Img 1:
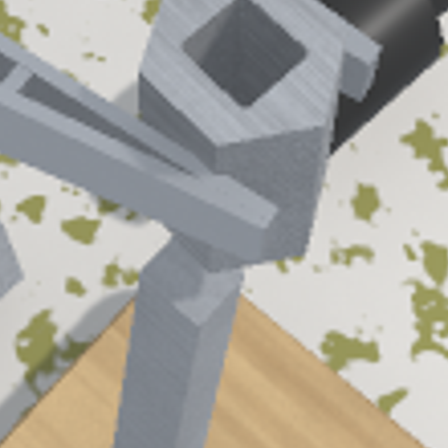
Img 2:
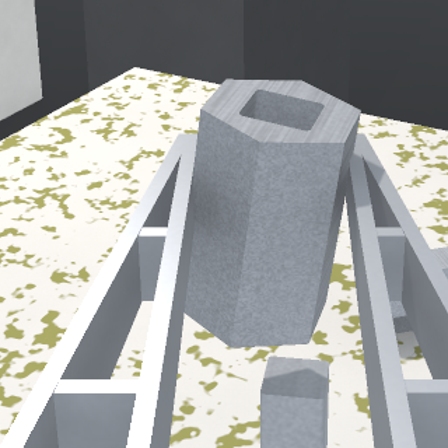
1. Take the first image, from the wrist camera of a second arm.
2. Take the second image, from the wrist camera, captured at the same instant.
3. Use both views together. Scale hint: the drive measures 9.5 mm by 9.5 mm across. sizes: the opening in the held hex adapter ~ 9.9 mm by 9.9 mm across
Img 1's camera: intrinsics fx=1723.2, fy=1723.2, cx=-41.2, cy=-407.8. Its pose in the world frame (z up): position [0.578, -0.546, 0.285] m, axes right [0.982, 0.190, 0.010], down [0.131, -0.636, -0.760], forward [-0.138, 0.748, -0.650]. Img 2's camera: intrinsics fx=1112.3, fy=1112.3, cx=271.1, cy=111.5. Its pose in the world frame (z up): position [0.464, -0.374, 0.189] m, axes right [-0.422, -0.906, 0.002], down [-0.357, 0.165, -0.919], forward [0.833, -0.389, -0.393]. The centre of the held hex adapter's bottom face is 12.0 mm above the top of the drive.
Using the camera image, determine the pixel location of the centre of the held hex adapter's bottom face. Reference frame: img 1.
(234, 185)
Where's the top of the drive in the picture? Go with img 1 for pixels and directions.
(192, 273)
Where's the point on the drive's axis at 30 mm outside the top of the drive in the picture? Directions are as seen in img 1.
(218, 136)
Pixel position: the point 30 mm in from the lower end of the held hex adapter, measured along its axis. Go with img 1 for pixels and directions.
(243, 59)
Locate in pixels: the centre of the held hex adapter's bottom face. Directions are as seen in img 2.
(252, 306)
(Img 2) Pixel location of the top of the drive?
(295, 377)
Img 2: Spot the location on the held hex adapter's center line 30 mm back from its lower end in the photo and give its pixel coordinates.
(280, 122)
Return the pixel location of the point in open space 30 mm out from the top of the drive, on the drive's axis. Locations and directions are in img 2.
(297, 200)
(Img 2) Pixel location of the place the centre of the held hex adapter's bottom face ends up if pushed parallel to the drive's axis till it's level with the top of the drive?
(253, 374)
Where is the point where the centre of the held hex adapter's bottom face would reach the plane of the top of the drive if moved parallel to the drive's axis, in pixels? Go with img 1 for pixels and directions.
(223, 237)
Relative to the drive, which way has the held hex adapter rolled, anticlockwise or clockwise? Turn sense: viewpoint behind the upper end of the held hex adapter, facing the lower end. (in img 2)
Clockwise
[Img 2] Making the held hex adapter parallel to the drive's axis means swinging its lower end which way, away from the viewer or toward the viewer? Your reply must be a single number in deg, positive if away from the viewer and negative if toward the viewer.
-1
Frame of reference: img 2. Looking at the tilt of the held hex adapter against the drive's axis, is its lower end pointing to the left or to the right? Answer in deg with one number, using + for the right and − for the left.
-8
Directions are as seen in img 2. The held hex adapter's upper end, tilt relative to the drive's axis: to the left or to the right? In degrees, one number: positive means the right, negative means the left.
+8
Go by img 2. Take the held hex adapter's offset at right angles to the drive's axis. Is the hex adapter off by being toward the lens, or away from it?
Away from the lens, 0.7 mm.
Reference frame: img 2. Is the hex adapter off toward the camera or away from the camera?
away from the camera
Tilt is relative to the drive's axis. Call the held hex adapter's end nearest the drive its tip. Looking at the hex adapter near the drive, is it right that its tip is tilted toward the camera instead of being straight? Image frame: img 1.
No
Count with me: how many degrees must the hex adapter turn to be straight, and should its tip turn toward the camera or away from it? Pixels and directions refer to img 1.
7 degrees, toward the camera.
